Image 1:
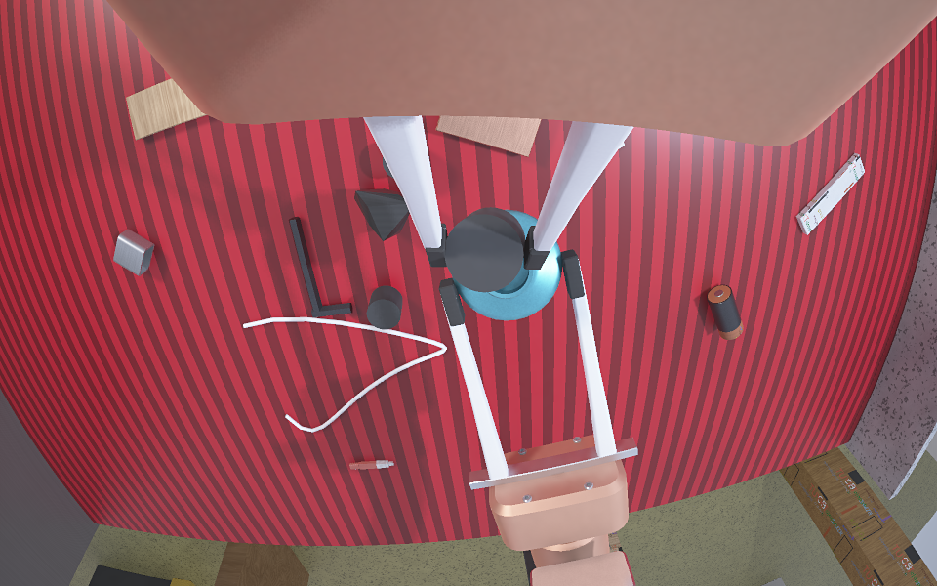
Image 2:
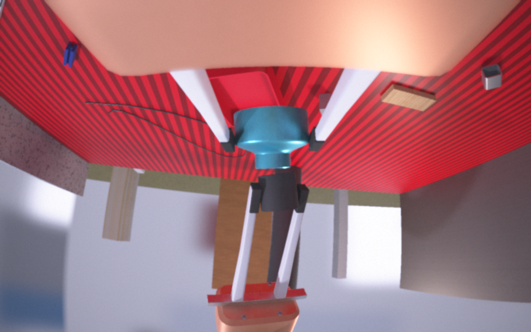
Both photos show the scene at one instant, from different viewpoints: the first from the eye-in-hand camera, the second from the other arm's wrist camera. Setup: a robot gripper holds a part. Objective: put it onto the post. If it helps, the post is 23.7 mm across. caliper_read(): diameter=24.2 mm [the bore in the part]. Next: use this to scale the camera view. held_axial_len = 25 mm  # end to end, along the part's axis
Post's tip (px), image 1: (505, 270)
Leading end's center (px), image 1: (490, 241)
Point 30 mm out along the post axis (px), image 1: (503, 281)
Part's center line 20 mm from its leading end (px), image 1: (485, 251)
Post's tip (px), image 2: (273, 167)
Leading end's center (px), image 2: (276, 174)
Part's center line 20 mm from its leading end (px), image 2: (279, 202)
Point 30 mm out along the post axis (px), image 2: (274, 212)
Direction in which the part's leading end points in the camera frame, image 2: [-0.11, -0.99, 0.08]
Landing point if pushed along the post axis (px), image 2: (276, 167)
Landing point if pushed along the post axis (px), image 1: (491, 240)

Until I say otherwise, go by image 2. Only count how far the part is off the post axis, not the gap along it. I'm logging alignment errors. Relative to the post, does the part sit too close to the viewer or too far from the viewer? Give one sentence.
It sits too far from the viewer.

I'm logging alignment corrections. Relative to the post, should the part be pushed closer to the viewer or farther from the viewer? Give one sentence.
It should be pushed closer to the viewer.

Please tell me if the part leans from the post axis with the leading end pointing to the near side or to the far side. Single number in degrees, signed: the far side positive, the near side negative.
5

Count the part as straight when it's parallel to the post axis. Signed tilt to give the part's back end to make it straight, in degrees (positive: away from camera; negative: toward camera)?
+5°

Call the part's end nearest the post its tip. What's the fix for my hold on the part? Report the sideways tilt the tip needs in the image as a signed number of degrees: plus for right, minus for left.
4°

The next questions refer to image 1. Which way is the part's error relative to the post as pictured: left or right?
Left

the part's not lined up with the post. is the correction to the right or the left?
to the right
